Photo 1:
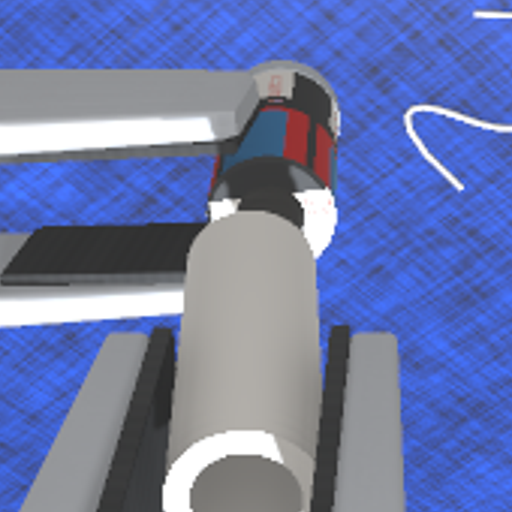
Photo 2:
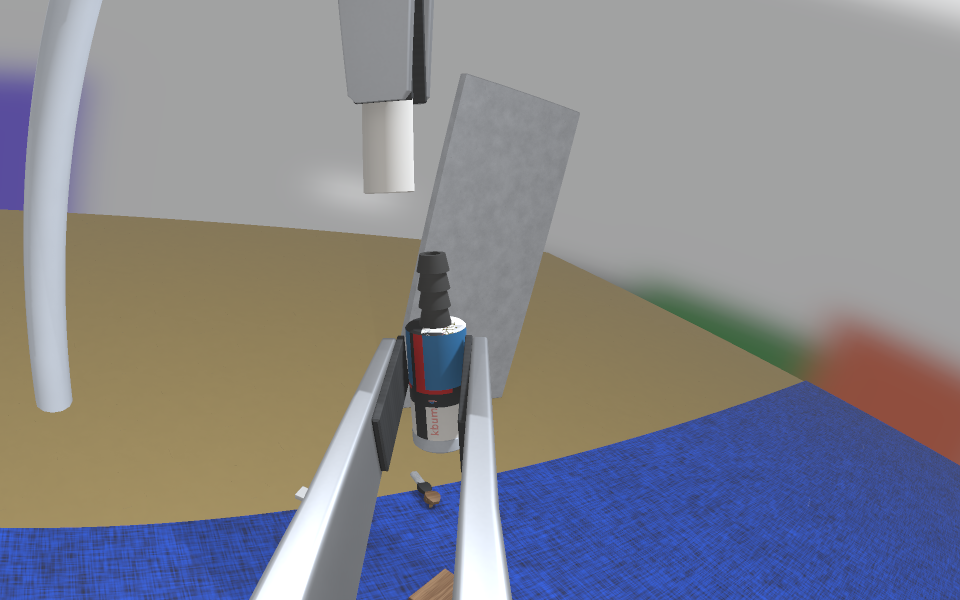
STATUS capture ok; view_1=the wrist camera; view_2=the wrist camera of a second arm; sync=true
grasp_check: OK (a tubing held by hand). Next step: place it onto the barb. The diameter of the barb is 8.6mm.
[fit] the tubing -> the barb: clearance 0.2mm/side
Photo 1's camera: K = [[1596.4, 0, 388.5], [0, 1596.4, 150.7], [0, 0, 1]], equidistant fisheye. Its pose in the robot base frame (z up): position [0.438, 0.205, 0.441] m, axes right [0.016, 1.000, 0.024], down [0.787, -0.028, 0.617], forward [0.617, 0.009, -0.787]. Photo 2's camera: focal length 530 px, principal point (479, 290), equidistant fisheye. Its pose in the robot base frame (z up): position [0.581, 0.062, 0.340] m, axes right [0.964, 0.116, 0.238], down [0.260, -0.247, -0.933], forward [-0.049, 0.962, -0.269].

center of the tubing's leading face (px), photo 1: (251, 267)
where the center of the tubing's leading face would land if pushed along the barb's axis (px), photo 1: (259, 201)
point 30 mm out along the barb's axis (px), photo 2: (428, 135)
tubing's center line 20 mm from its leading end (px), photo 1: (248, 369)
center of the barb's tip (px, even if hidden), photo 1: (262, 288)
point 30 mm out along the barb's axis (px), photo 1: (246, 434)
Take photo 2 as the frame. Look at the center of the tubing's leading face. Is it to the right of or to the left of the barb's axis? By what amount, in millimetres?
10.4 mm left
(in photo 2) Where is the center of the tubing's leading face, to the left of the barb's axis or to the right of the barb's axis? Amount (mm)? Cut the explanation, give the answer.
10.4 mm left
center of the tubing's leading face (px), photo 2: (389, 192)
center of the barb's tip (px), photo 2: (432, 253)
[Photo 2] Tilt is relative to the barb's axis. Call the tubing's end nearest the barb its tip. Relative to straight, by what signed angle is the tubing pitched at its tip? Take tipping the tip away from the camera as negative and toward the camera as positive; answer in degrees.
+2°
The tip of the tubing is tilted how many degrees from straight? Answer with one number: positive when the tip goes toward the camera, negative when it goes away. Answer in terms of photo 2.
+2°
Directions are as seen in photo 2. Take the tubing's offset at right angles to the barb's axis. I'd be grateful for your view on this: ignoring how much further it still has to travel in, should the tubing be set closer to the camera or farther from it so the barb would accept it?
closer
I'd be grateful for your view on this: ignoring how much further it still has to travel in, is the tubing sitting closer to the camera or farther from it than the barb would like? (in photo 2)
farther
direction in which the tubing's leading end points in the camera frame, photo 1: [-0.06, -0.39, 0.92]
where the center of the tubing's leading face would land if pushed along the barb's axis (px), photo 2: (392, 253)
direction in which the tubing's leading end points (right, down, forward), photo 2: [0.02, 0.98, 0.20]
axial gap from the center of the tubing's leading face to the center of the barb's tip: 15.8 mm
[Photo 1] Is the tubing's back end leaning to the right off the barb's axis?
yes
